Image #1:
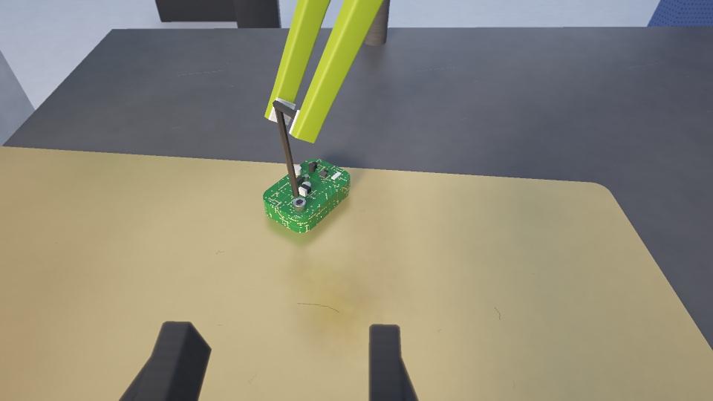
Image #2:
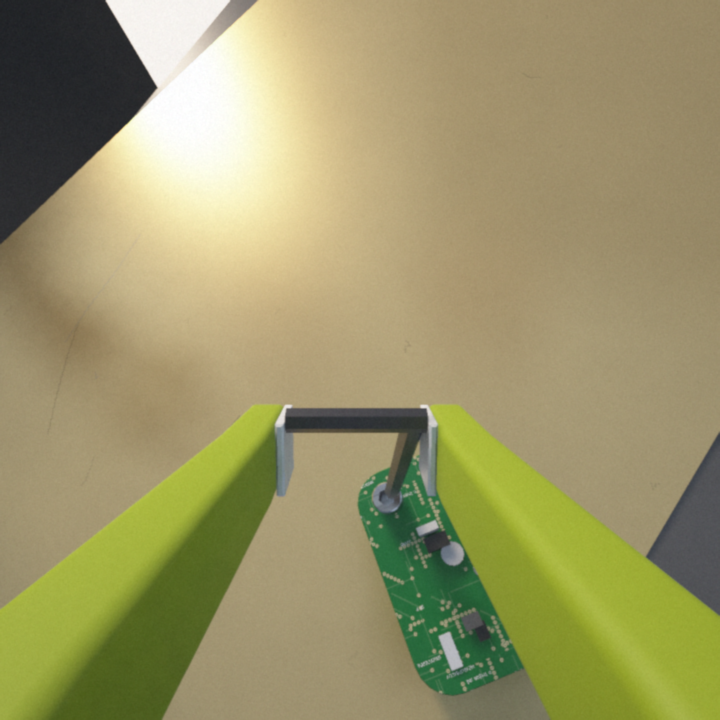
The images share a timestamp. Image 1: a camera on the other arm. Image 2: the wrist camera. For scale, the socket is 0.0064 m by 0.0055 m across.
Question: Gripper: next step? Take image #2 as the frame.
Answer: Tilt the held hex key's rear end 10° to the left, pivoting on its tip. Roll it 20° anticlockwise, as seen from its rear end. Shift the held hex key 3 mm to the left and 1 mm toward the bottom of the picture. Then guide it straight in.
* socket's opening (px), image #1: (299, 201)
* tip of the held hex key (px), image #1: (296, 196)
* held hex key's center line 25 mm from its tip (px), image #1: (291, 170)
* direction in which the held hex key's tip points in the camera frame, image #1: [0.08, 0.81, 0.57]
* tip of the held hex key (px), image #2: (392, 491)
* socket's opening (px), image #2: (386, 497)
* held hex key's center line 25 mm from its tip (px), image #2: (397, 476)
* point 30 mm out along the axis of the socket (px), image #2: (374, 481)
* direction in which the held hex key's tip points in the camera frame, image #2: [-0.01, 0.42, 0.91]
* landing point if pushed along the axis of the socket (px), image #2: (393, 494)
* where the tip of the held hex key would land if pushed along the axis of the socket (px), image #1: (297, 200)
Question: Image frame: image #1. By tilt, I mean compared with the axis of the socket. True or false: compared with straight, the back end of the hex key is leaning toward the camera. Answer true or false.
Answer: false
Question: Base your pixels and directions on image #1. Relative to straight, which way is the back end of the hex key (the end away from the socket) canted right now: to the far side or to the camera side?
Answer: Far side
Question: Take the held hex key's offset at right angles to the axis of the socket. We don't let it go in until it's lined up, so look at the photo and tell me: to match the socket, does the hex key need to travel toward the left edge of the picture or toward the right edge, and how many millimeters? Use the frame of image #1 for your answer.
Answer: Toward the right edge, 2 mm
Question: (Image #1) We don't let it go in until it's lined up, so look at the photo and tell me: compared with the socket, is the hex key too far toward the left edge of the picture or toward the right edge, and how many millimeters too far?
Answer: Toward the left edge, 2 mm
